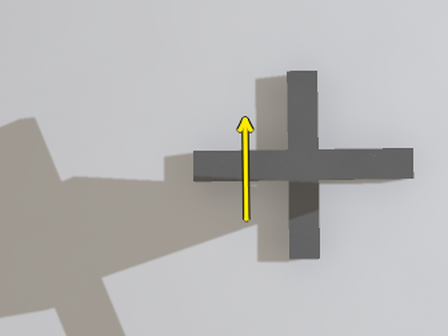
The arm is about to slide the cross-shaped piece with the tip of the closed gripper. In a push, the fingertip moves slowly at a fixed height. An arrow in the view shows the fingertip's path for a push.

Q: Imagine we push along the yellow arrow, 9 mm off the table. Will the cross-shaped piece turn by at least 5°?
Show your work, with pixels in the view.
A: The push goes from [246, 219] to [245, 119].
In the view, it goes mostly up.
The center of mass is at [303, 165].
The push's line passes left of the center of mass.
Pushing up, left of the center of mass, turns it clockwise.
Answer: Yes.
